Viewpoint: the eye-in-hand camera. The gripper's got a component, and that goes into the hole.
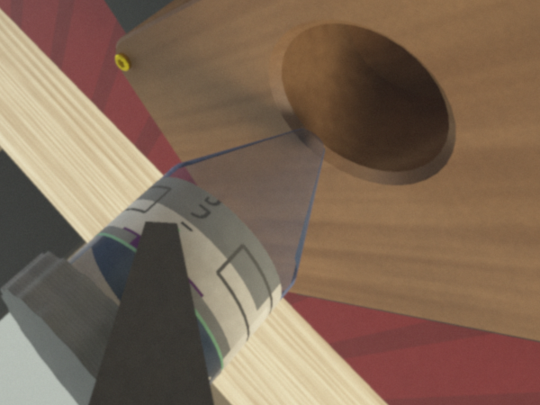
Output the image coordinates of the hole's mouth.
(351,106)
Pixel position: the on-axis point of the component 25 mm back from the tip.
(227,227)
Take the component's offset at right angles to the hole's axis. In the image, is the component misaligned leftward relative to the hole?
Yes
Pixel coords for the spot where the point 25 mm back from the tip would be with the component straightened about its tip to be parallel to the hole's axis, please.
(229,229)
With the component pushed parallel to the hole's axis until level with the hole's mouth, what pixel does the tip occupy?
(313,138)
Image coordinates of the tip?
(308,143)
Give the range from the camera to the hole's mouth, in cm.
10.6 cm
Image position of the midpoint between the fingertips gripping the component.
(157,292)
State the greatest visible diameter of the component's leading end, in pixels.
37 px
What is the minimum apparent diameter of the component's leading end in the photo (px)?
22 px
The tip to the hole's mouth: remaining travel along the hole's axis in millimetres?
1.8 mm
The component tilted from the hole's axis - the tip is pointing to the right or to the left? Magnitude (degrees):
Right, 1°
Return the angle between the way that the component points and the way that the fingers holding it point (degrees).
41°
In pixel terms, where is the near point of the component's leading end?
(316,135)
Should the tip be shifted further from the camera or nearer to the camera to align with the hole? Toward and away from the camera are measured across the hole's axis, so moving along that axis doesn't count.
Nearer
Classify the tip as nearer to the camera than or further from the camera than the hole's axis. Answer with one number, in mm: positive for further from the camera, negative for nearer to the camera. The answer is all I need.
13.6
